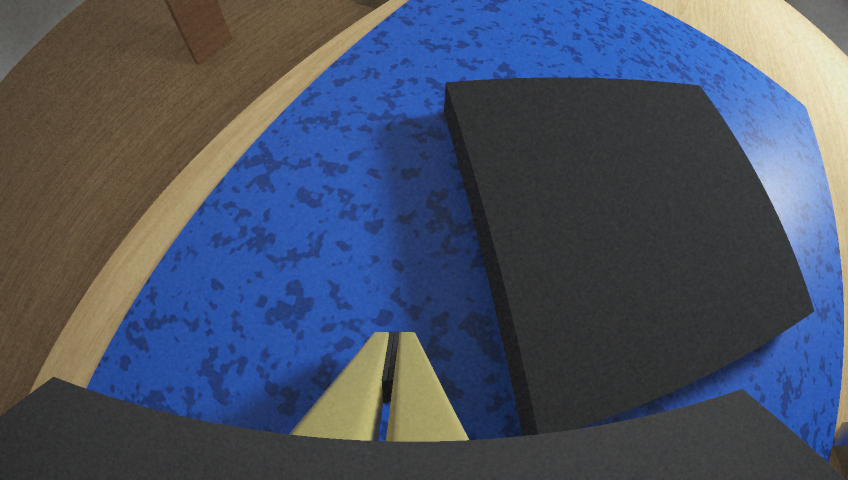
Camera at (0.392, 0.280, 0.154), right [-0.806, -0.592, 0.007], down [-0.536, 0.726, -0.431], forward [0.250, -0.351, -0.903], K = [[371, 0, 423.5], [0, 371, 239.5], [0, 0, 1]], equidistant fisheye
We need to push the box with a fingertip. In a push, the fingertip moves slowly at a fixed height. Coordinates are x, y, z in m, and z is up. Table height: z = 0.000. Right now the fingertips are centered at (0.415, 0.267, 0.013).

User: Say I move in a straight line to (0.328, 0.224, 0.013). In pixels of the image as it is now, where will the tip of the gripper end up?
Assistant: (626, 372)

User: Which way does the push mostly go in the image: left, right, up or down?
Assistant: right

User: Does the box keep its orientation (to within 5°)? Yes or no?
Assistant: No
